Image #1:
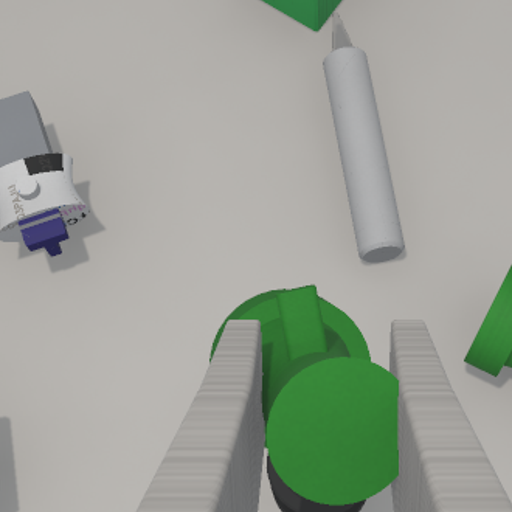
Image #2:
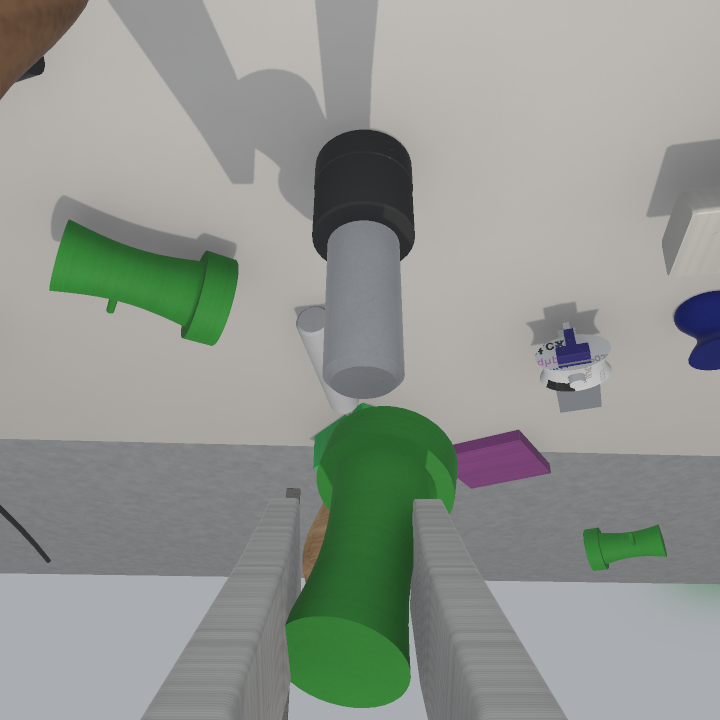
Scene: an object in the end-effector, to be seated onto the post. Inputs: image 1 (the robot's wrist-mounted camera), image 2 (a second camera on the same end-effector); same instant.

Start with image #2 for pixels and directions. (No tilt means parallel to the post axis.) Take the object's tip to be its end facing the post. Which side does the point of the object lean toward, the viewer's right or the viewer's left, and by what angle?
The viewer's right, 11°

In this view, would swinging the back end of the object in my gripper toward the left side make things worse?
Yes

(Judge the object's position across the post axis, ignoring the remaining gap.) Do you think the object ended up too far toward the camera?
No

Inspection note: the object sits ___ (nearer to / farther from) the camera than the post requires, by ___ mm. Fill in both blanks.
Farther from, 9 mm

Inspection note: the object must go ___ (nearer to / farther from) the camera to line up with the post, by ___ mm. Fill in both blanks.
Nearer to, 9 mm

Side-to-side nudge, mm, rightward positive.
-6 mm

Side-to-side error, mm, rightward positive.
6 mm

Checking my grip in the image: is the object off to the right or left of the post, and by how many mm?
Right, 6 mm

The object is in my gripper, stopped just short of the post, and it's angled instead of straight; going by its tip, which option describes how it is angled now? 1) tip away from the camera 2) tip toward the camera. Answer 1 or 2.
1

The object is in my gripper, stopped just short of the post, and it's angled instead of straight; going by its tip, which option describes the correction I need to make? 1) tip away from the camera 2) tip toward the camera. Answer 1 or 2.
2
